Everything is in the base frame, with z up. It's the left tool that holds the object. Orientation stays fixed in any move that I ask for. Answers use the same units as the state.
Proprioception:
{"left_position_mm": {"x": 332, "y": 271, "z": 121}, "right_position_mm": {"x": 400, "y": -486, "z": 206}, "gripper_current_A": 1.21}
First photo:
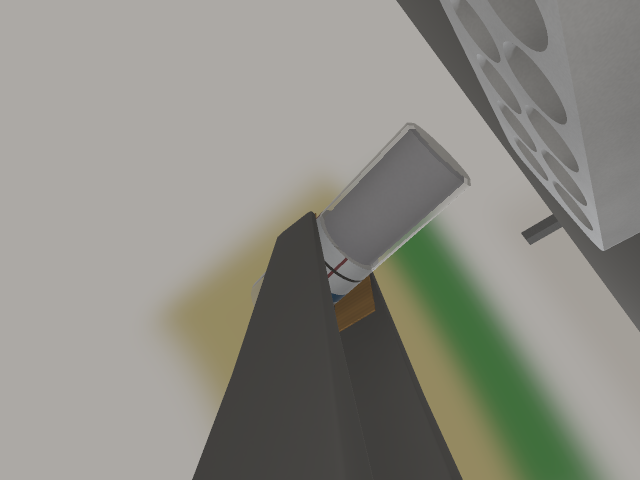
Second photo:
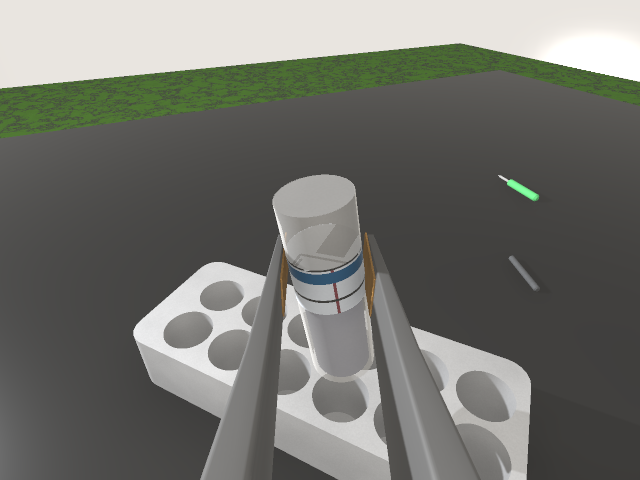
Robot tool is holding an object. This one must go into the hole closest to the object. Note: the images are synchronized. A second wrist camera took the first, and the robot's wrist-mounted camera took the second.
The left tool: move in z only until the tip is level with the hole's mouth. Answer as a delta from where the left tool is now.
{"x": 0, "y": 0, "z": -29}
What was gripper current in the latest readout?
1.21 A
